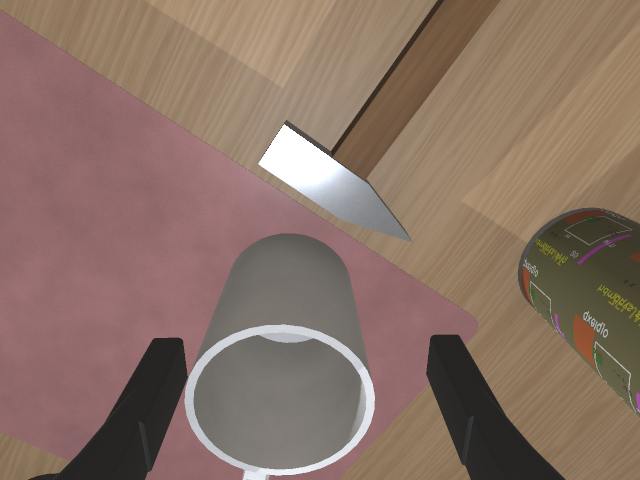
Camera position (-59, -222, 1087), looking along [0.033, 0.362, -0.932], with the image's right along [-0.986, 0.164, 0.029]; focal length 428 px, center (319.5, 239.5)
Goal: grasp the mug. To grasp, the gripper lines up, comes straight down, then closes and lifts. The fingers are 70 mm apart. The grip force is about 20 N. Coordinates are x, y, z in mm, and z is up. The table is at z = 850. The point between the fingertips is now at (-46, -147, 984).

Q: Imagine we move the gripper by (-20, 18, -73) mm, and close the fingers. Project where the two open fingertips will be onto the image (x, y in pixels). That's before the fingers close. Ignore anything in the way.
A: (281, 285) and (432, 284)

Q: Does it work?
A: No.

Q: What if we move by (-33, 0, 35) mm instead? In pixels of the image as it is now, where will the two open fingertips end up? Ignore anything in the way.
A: (294, 438) and (623, 432)

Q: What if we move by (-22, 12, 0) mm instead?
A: (268, 379) and (502, 375)

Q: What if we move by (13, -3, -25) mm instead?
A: (166, 311) and (371, 309)

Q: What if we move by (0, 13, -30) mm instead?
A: (217, 336) and (408, 334)
